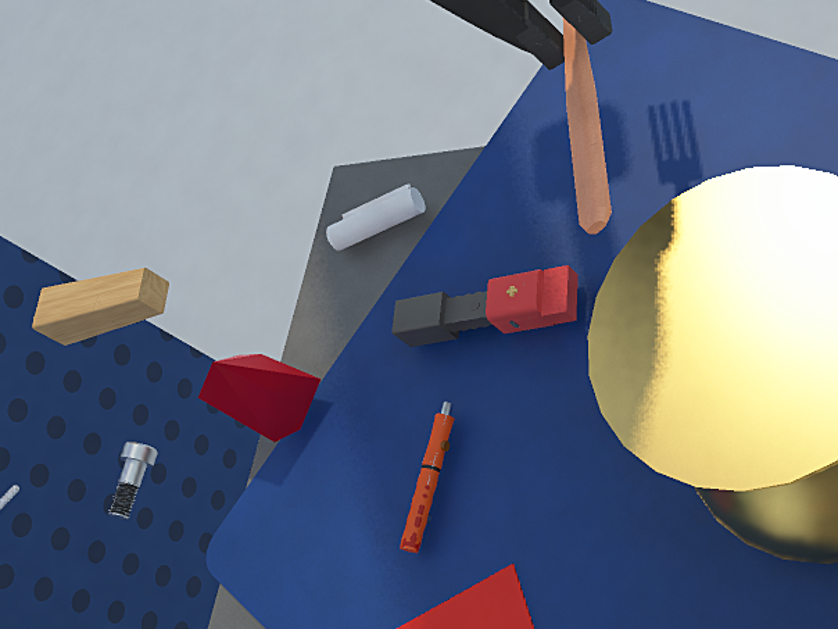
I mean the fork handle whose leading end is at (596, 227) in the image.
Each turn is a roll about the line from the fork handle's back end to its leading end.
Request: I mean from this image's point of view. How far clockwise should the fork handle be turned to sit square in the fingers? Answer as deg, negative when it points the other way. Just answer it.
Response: 22
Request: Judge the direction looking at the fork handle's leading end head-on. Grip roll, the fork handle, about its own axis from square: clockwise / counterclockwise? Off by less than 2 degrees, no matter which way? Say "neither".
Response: counterclockwise
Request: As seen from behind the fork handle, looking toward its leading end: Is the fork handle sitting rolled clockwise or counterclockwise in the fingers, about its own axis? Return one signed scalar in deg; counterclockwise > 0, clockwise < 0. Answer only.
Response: -22
